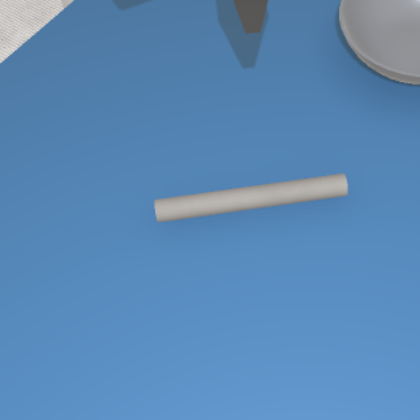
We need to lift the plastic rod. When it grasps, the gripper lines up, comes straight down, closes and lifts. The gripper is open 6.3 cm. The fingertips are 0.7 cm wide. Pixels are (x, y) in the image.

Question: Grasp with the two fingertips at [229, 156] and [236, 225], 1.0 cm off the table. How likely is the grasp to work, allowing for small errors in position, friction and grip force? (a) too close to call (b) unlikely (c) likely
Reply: a
